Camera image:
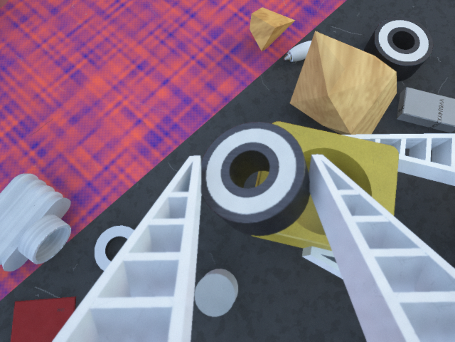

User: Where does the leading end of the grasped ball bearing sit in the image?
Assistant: (261, 187)
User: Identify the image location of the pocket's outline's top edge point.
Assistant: (322, 147)
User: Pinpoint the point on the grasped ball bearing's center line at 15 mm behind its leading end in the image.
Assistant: (252, 174)
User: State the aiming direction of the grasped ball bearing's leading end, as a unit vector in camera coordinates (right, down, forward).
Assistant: [0.31, 0.40, 0.86]
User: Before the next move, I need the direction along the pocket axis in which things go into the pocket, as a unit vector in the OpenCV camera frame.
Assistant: [-0.01, 0.30, 0.95]
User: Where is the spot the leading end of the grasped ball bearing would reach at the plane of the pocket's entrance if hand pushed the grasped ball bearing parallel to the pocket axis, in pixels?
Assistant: (258, 194)
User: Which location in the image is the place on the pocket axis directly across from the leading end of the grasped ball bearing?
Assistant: (335, 182)
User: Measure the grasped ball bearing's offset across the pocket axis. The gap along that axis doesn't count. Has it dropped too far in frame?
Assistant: Yes
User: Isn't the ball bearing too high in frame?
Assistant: No
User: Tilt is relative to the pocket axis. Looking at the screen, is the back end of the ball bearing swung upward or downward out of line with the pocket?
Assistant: upward
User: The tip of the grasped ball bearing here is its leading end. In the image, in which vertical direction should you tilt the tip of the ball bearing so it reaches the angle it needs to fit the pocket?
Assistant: Up
